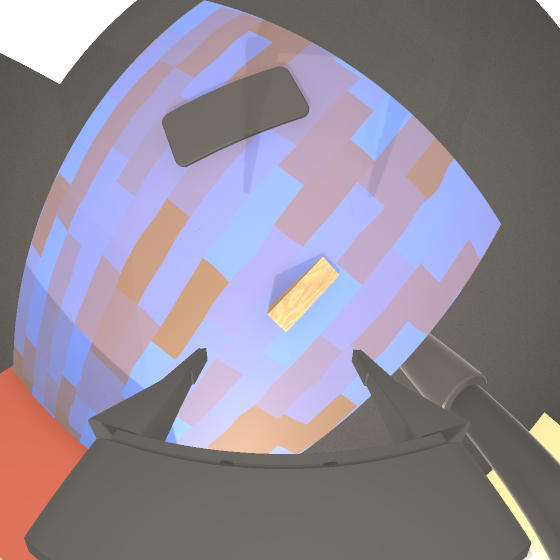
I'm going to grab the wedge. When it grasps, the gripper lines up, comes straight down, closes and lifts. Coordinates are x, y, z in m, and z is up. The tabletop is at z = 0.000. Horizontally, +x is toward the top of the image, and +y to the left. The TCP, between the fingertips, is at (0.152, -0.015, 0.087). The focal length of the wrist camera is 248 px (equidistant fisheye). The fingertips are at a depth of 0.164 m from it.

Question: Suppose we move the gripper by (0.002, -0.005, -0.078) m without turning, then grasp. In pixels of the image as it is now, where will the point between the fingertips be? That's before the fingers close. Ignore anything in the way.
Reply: (285, 316)

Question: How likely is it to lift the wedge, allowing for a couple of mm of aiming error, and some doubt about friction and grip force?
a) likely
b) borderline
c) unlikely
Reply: c
